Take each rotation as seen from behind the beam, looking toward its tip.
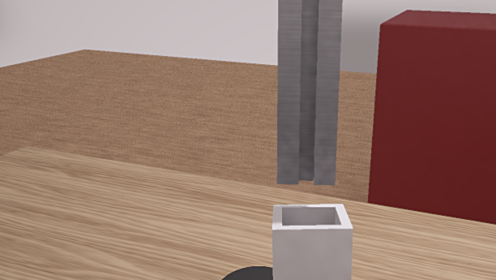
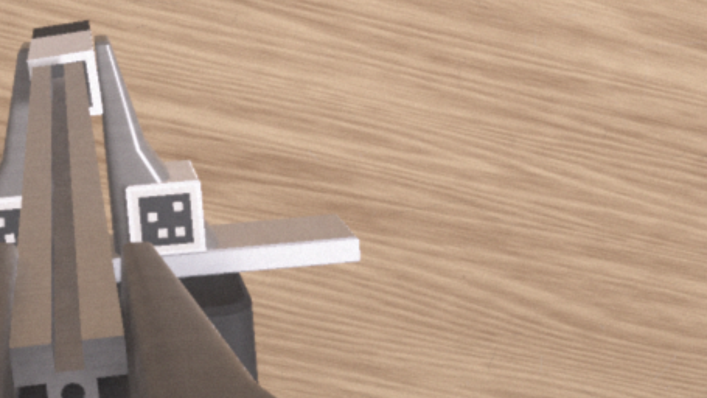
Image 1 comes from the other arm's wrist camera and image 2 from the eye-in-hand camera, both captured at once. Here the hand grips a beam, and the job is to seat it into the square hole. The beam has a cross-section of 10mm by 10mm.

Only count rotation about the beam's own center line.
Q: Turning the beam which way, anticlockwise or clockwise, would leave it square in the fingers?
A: Clockwise
